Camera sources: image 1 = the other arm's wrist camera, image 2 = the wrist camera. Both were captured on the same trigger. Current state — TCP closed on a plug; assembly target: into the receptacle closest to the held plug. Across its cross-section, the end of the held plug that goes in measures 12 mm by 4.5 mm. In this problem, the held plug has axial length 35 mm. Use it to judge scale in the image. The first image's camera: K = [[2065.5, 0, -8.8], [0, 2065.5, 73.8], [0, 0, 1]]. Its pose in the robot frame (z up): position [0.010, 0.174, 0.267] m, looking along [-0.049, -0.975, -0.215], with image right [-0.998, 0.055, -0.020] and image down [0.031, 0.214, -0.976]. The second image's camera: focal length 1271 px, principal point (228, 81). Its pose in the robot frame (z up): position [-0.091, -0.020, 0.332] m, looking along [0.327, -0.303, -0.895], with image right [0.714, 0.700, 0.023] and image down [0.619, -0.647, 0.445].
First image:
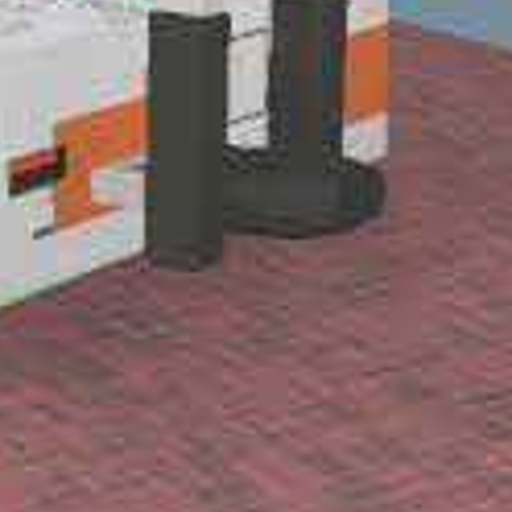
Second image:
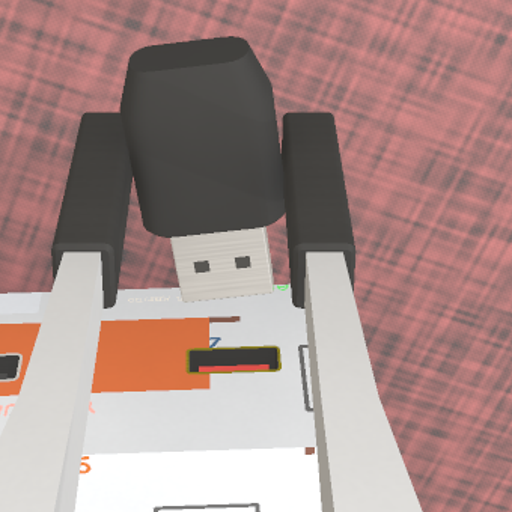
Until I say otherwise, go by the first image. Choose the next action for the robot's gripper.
Tilt the plug's rear end 5° down in the image and 5° toward the camera, pivoting on its tip. Shift the plug 1 mm down in the image. Then push it straight in.
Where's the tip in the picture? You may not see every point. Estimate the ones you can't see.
(114, 177)
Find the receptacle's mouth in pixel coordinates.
(38, 170)
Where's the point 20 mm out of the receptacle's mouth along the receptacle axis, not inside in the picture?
(156, 194)
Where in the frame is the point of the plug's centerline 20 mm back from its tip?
(248, 189)
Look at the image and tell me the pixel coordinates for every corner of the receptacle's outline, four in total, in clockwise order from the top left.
(8, 162), (66, 144), (66, 177), (9, 196)
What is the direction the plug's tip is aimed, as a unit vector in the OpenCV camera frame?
[-0.82, -0.05, 0.57]
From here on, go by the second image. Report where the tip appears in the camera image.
(228, 288)
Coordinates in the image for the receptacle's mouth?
(233, 359)
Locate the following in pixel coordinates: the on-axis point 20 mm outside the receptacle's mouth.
(230, 237)
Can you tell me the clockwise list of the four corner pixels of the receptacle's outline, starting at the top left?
(188, 350), (276, 347), (278, 369), (188, 372)
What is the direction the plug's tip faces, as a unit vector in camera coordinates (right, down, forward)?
[0.13, 0.86, 0.49]
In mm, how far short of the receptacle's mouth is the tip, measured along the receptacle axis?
13 mm
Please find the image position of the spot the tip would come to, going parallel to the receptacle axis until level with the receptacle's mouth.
(230, 365)
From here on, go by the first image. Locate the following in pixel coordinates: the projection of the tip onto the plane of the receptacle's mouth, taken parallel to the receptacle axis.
(40, 162)
